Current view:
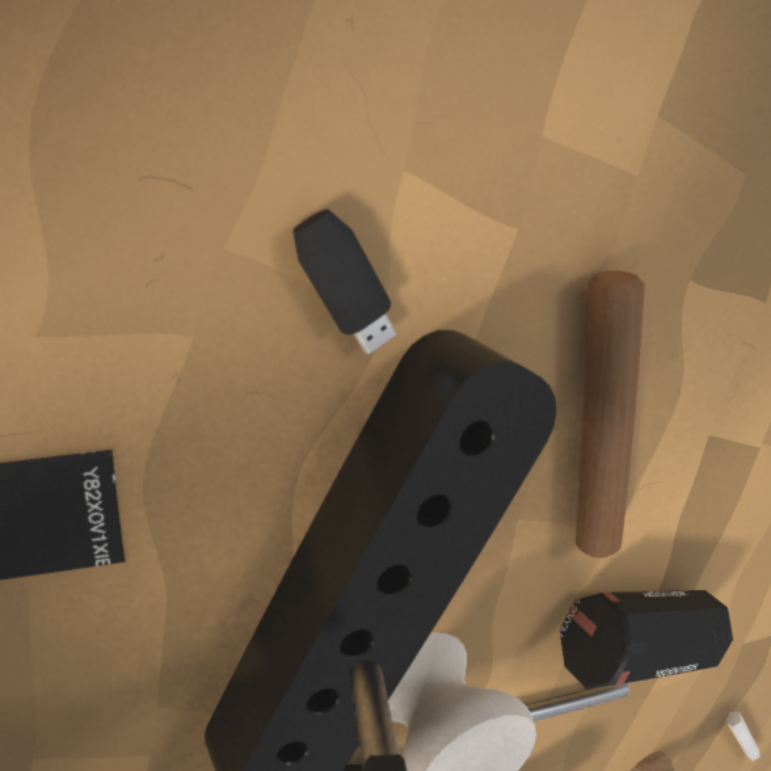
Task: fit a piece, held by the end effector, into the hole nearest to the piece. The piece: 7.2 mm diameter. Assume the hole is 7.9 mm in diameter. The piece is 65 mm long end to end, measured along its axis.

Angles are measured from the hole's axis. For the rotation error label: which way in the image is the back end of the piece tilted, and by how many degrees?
Left, 13°
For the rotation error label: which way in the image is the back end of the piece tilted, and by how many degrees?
Left, 13°
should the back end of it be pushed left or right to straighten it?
right
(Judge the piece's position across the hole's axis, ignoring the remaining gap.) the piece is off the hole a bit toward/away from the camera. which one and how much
toward, 1 mm
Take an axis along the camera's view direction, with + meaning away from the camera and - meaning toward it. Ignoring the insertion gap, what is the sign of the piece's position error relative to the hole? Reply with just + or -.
-
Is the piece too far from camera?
No
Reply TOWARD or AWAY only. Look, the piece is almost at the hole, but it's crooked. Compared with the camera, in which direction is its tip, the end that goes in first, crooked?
AWAY
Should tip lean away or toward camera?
toward
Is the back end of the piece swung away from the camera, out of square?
No
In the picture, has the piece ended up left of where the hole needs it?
Yes
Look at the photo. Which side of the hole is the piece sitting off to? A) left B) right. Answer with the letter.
A
